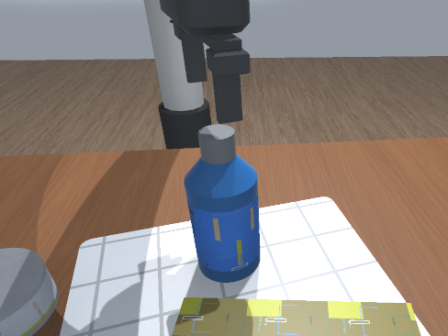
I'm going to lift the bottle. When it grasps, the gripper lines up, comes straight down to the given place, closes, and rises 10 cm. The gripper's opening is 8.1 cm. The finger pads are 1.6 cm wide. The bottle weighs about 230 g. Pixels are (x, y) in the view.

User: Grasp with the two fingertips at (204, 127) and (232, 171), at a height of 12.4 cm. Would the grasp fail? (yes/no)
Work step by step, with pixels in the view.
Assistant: Way in: clear.
The fingers overlap it by 1.5 cm from their tips.
Width at the pads: 2.7 cm
Once gripped, the pads press on it head-on.
Weight: about 230 g
Center of mass: (225, 214), 0.0 cm horizontally from the middle of where it's gripped
The pads can hold that.
Answer: no
